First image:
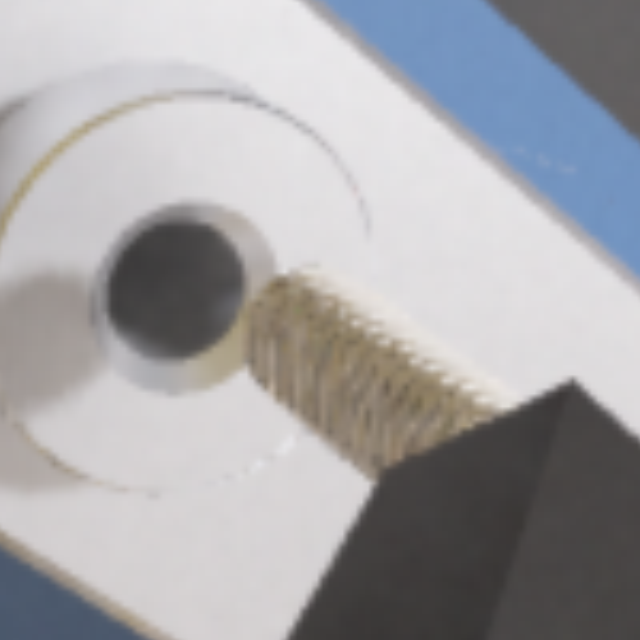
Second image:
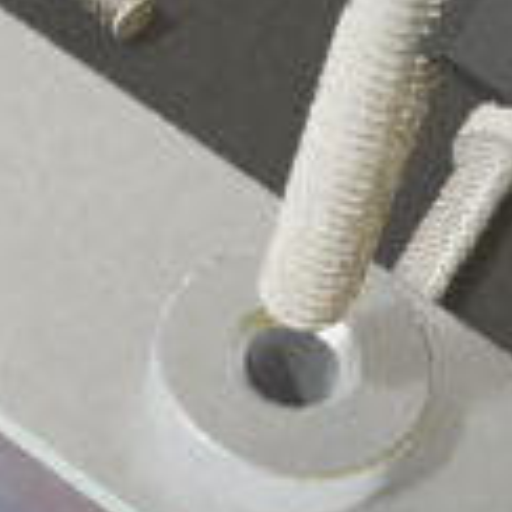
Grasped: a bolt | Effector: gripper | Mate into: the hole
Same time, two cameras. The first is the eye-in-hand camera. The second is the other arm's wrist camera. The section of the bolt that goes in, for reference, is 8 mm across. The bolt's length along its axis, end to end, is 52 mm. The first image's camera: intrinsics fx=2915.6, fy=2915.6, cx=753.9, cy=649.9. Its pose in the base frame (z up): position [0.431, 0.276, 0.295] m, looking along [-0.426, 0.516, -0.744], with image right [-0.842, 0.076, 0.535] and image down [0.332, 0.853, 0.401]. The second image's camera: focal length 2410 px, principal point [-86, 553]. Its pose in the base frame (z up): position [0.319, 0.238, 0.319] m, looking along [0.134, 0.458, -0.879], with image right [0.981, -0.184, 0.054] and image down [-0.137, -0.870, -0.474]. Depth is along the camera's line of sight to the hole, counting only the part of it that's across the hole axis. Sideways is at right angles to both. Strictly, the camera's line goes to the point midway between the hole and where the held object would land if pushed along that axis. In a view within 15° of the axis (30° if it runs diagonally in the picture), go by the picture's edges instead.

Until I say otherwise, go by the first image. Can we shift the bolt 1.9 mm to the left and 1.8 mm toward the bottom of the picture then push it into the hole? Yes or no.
Yes. It's already straight, so go ahead.
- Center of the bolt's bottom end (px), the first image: [305, 332]
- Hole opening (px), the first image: [186, 299]
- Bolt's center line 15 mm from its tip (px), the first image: [432, 430]
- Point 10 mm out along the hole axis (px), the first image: [258, 357]
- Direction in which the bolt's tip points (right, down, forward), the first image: [-0.54, -0.41, 0.74]
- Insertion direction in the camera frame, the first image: [-0.53, -0.40, 0.74]
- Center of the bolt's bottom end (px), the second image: [305, 293]
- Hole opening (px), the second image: [295, 356]
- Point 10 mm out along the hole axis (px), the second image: [318, 290]
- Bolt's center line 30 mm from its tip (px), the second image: [389, 48]
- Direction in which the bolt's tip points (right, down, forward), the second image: [-0.05, 0.48, 0.88]
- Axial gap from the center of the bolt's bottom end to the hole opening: 12.3 mm
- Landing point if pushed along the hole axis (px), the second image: [277, 375]
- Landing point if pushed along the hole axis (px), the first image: [214, 263]
